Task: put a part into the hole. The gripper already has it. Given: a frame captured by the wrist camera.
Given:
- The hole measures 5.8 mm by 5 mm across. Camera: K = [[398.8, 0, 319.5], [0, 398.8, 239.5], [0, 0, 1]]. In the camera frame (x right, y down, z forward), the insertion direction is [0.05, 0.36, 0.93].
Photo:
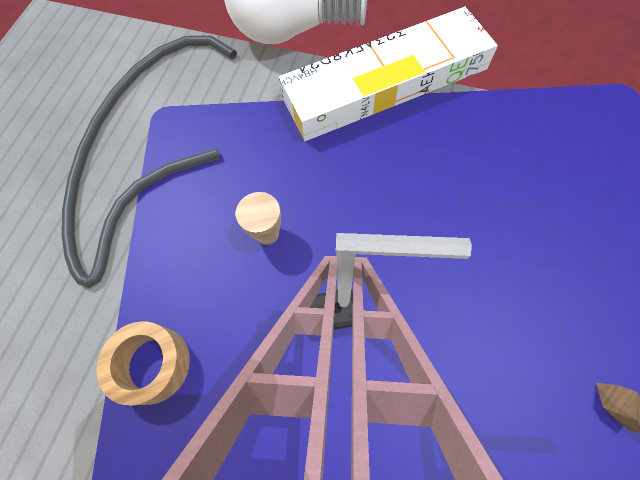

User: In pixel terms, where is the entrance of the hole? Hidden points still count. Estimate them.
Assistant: (336, 307)

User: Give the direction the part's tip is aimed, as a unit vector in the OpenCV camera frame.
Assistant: [0.05, 0.32, 0.95]

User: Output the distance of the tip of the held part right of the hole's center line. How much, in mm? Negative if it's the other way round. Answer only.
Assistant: 3.5

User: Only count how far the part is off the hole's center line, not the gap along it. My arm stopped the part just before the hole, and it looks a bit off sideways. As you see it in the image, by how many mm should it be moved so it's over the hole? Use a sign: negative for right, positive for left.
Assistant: +3.5 mm

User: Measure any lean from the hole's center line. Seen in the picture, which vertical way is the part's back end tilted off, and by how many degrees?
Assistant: Down, 3°

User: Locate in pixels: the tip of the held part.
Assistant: (343, 302)

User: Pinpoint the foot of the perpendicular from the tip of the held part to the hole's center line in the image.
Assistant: (335, 303)

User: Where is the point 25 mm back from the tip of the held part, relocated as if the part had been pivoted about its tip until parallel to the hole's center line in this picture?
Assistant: (344, 287)

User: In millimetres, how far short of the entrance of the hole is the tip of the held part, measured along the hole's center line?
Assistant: Unclear when looking along the axis: roughly 6 to 26 mm. A side view would settle it.

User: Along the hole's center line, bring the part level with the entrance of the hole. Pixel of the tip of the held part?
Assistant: (343, 306)

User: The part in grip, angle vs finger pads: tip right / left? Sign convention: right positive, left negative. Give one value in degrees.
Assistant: 0

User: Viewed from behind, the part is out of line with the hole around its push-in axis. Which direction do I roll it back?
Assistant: Counterclockwise

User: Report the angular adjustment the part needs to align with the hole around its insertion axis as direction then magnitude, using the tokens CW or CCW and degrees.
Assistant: CCW 13

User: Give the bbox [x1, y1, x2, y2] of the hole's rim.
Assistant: [330, 302, 342, 313]
